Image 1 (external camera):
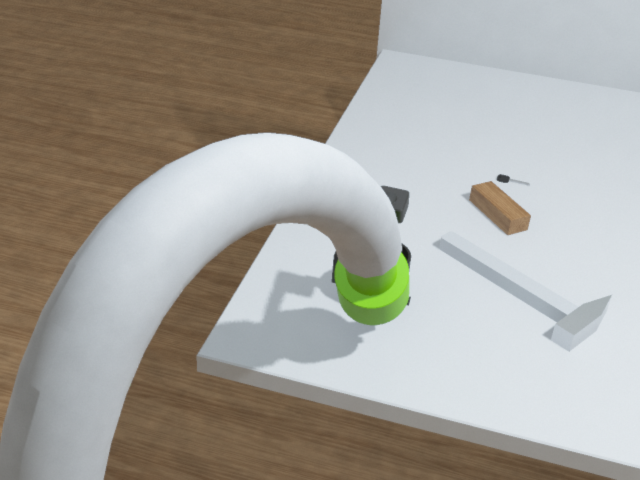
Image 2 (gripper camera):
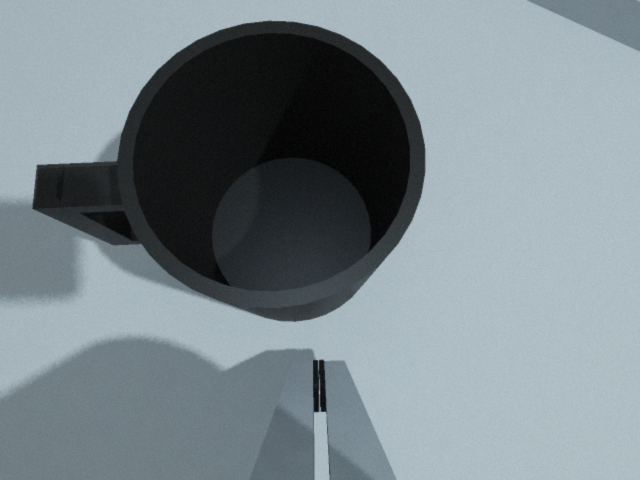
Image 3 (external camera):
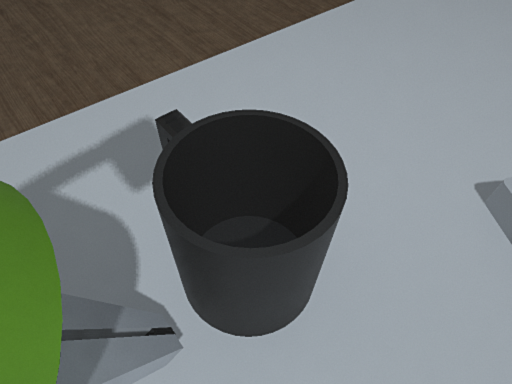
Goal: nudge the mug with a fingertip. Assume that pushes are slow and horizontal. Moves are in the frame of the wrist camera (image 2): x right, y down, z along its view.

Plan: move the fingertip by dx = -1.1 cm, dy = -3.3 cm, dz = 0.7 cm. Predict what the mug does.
It slides along with almost no turn.

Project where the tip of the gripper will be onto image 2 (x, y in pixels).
(288, 276)

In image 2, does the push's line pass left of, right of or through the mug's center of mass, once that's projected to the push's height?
Through it
